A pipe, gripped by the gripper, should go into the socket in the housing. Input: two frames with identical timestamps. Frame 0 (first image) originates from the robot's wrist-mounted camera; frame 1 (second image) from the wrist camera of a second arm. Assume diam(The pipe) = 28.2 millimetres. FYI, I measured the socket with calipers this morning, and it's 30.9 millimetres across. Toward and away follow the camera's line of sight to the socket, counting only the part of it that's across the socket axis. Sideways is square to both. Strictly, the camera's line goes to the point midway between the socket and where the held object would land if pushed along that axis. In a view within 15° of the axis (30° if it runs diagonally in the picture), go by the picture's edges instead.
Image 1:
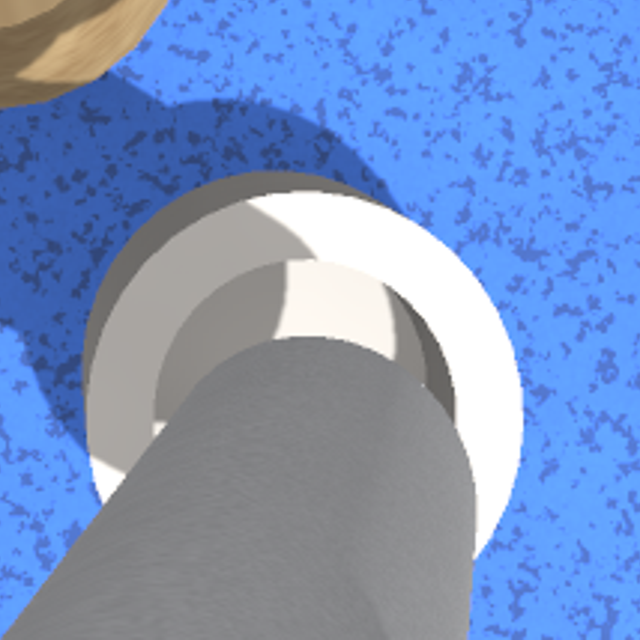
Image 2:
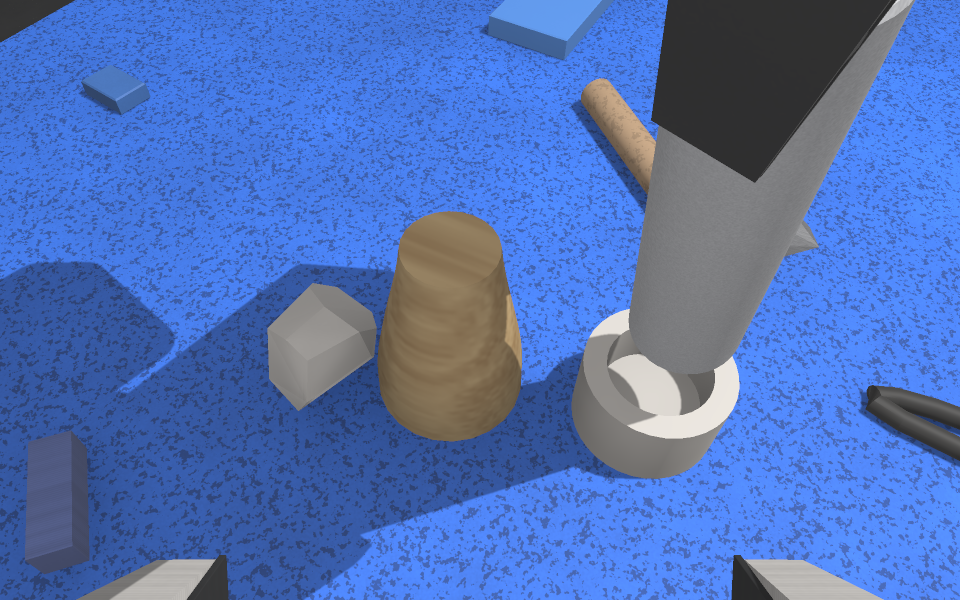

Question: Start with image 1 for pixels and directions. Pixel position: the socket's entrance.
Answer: (305, 414)
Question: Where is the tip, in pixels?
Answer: (314, 499)
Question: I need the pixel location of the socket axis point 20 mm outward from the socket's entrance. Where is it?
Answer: (334, 460)
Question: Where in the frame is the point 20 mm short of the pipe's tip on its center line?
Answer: (287, 568)
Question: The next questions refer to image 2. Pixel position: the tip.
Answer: (684, 322)
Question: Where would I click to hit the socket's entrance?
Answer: (660, 368)
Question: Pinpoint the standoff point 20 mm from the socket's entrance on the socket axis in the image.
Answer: (678, 327)
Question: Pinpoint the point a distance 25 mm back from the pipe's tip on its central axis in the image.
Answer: (700, 274)
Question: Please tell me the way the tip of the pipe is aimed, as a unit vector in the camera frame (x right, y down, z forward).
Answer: [0.11, 0.46, 0.88]
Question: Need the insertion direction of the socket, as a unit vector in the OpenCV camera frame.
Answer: [-0.03, 0.62, 0.79]
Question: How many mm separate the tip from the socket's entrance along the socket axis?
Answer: 26.7 mm
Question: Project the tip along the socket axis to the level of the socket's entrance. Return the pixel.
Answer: (660, 377)
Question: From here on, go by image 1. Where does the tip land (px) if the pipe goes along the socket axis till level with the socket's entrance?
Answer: (278, 433)
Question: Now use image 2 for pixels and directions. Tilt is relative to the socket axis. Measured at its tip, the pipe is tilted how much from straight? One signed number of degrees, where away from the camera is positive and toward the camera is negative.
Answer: +13°
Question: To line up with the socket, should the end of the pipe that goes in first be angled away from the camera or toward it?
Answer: toward
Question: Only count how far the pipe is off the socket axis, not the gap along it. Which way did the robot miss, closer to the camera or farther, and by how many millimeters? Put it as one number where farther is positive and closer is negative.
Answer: -3.1 mm
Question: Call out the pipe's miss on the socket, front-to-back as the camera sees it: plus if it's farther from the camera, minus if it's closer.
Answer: -3.1 mm
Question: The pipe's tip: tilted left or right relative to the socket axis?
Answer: Right
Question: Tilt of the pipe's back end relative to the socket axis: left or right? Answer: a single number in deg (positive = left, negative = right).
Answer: 3
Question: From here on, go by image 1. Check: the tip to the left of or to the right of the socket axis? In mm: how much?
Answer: 2.7 mm left
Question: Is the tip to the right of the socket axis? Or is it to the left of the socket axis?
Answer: Left
